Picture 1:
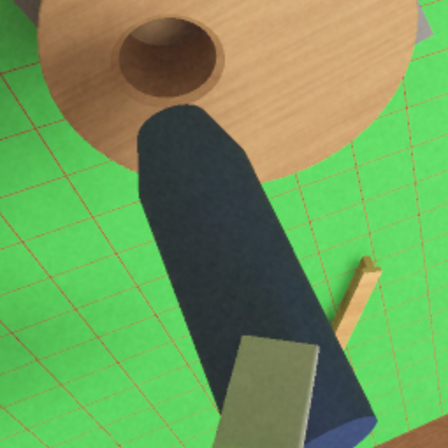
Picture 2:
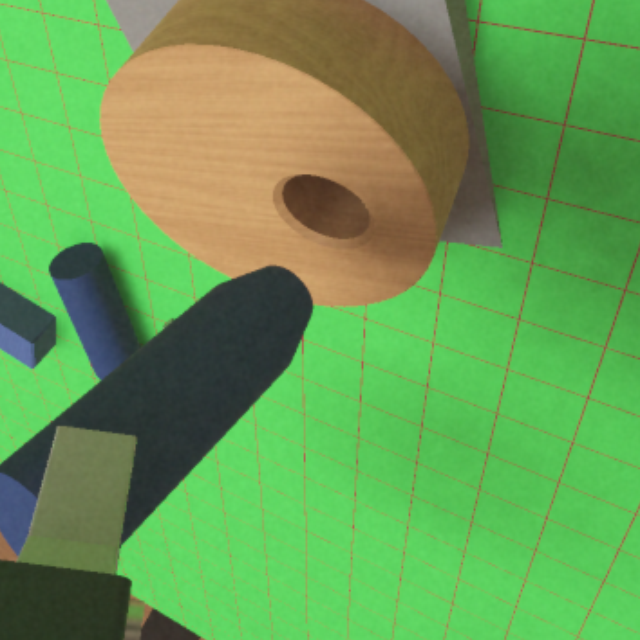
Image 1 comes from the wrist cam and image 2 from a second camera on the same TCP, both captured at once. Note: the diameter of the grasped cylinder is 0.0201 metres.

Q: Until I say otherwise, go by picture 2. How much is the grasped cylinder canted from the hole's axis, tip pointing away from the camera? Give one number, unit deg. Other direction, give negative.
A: 14
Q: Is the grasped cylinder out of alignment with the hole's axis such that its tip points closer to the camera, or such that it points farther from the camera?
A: farther
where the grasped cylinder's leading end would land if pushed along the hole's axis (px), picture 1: (166, 65)
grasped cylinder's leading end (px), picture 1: (173, 128)
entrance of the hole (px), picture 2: (322, 213)
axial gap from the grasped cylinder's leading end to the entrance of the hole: 23.0 mm
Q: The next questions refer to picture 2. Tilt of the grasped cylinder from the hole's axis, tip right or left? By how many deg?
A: right, 15 deg
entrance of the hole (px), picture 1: (169, 62)
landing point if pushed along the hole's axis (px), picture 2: (325, 212)
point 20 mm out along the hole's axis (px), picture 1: (175, 116)
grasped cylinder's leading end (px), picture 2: (283, 295)
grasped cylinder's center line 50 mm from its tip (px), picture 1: (276, 366)
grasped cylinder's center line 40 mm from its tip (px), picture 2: (148, 422)
